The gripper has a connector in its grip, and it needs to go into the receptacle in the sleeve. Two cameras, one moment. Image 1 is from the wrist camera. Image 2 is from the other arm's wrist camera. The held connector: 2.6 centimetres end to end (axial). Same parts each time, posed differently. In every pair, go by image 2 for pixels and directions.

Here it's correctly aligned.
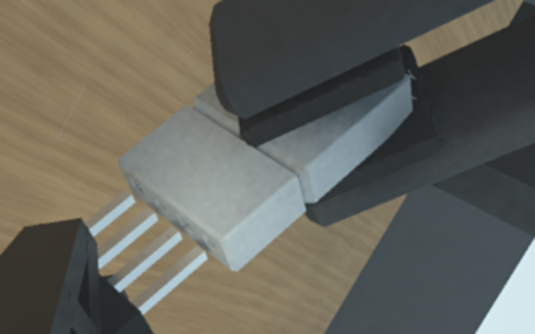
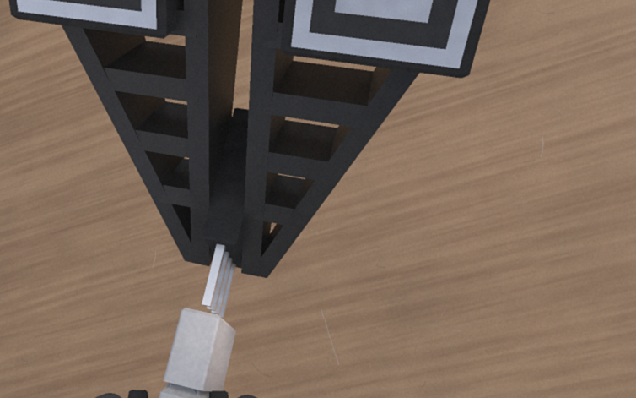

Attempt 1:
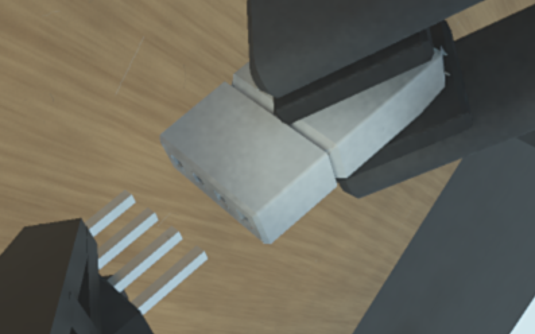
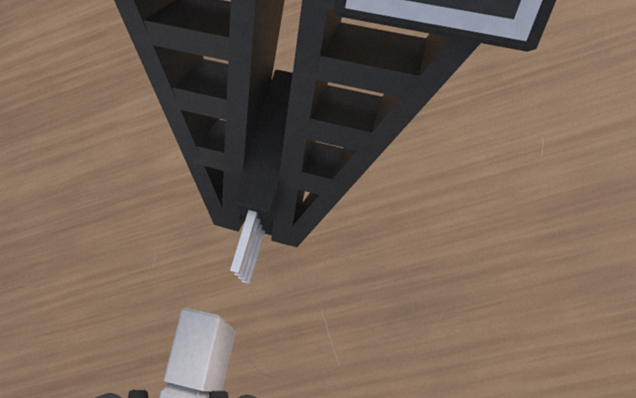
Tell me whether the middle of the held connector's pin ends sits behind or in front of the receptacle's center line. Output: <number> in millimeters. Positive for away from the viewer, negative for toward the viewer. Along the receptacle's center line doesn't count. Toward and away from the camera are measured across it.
-2
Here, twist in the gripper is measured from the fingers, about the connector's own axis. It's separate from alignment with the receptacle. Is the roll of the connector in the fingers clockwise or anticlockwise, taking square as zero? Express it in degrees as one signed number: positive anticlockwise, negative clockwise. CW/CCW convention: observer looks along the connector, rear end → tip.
0
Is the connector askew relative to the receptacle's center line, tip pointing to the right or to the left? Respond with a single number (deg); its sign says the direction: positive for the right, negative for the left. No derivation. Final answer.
-4
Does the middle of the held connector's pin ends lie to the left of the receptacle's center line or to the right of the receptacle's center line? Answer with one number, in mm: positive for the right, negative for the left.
2
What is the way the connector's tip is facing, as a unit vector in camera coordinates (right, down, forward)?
[-0.29, 0.94, -0.18]

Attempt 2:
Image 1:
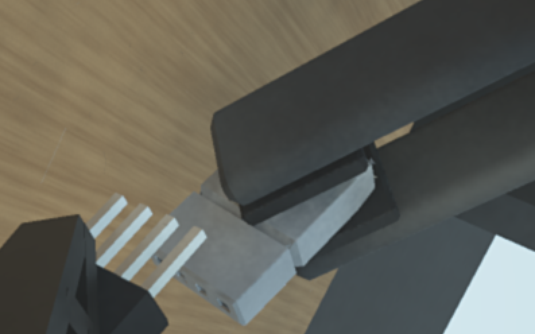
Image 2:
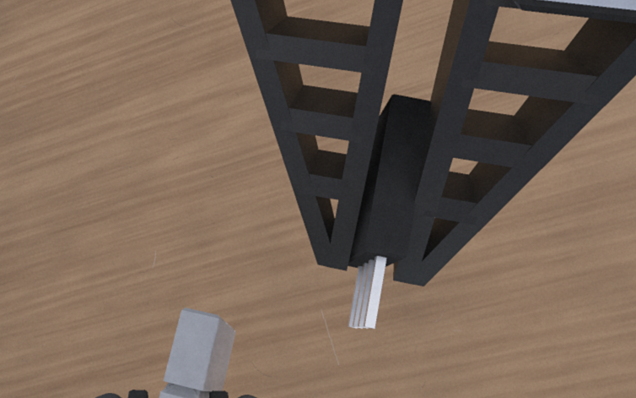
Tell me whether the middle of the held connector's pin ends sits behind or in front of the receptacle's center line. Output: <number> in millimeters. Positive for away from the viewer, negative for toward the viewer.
-7
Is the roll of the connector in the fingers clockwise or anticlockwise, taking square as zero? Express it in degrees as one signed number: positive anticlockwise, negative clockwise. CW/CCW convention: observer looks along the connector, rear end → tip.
7
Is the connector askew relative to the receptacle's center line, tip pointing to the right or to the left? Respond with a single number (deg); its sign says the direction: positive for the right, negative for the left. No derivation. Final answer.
1
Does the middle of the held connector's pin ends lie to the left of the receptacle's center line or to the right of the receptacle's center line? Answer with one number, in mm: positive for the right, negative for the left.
18
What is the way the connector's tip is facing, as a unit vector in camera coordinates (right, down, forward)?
[-0.21, 0.96, -0.18]
